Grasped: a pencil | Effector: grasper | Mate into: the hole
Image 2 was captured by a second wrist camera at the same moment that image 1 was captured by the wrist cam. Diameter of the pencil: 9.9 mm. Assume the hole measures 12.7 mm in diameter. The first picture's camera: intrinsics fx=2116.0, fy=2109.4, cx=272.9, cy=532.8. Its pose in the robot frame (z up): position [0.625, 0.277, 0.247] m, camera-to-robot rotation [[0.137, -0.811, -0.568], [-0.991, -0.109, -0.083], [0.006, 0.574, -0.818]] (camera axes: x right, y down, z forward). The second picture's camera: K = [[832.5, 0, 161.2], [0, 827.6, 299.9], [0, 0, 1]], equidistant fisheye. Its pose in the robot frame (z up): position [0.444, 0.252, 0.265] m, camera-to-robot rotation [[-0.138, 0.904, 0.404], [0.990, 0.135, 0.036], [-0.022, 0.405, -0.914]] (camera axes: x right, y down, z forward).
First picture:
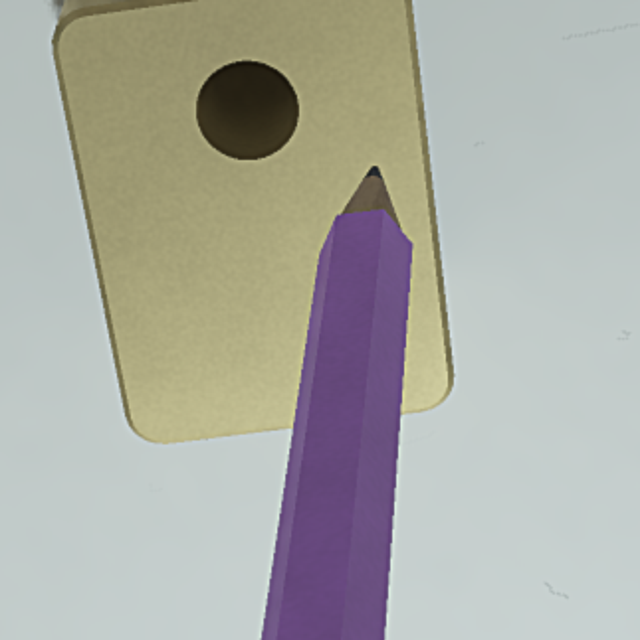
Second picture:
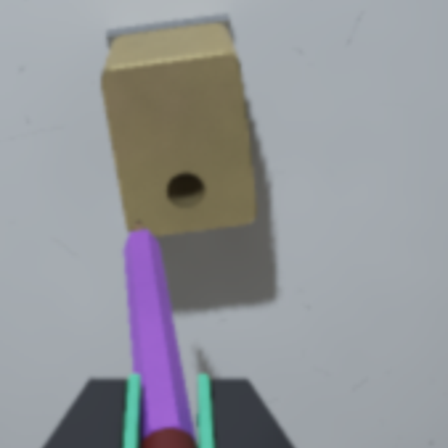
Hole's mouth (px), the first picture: x=247, y=111
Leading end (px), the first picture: x=374, y=169
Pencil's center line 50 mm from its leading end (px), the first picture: x=349, y=394
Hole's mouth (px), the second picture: x=185, y=190
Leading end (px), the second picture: x=137, y=222
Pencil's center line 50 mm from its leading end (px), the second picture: x=146, y=289
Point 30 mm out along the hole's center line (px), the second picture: x=187, y=228
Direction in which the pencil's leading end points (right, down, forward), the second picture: [-0.07, -0.42, 0.91]
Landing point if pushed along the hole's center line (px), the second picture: x=140, y=193
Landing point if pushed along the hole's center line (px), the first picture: x=368, y=104
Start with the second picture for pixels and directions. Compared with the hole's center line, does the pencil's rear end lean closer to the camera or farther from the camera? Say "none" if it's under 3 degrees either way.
Closer
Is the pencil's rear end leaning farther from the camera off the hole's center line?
No
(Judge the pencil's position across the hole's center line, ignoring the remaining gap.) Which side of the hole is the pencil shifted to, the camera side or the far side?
The far side, 1.1 mm.
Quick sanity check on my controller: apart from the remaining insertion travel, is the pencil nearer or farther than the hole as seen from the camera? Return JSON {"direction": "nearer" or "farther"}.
{"direction": "farther"}
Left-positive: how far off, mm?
14.8 mm
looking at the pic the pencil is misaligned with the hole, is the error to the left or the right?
to the left
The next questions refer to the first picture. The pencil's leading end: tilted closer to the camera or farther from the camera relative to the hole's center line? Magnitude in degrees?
Closer, 5 degrees
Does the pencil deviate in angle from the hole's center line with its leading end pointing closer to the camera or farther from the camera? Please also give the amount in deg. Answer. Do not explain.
Closer, 5 degrees
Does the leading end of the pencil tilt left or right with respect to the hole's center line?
Right
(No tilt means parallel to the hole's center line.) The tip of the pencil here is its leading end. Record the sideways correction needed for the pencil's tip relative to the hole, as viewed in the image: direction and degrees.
Left, 5°
